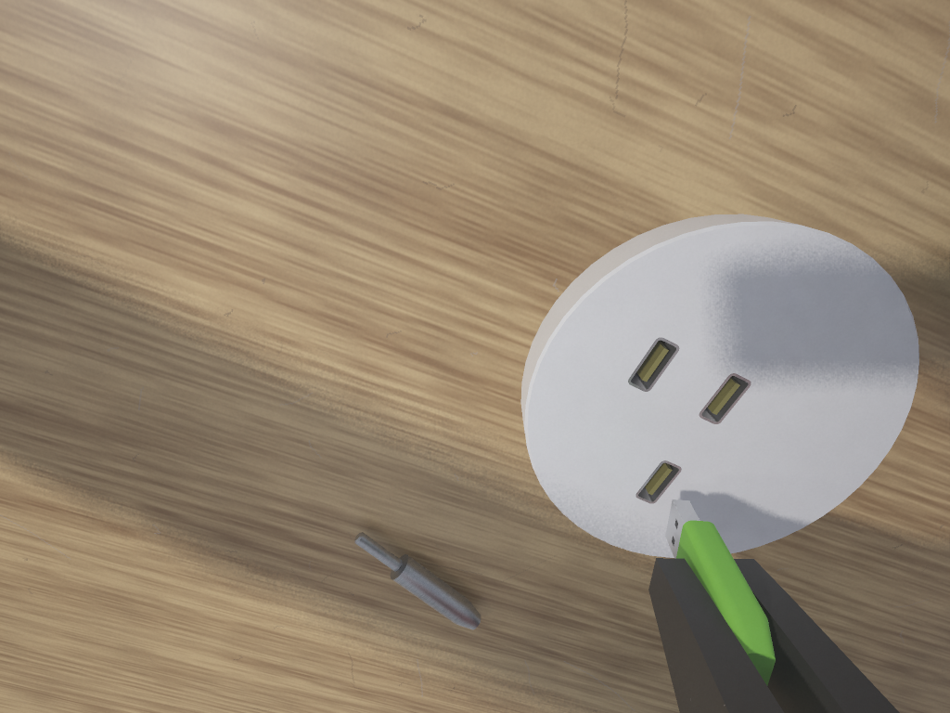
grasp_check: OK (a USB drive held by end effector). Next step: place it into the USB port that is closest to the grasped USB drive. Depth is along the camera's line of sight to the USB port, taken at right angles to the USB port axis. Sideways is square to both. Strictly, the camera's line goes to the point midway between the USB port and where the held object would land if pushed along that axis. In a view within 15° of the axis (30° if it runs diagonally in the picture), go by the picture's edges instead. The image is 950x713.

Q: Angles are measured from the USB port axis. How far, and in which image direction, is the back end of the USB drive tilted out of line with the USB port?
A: 2° to the left

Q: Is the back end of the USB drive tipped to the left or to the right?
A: left

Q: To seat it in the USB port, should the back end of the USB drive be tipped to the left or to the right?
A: right

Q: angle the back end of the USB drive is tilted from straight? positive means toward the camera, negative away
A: +5°

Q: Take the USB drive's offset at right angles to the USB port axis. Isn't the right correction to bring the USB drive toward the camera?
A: Yes

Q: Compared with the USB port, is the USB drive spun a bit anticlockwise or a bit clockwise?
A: anticlockwise

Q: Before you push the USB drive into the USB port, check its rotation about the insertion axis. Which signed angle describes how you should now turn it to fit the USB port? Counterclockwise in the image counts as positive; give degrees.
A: -25°

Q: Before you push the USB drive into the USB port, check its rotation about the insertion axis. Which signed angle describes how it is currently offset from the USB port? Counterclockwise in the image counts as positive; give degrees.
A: +25°
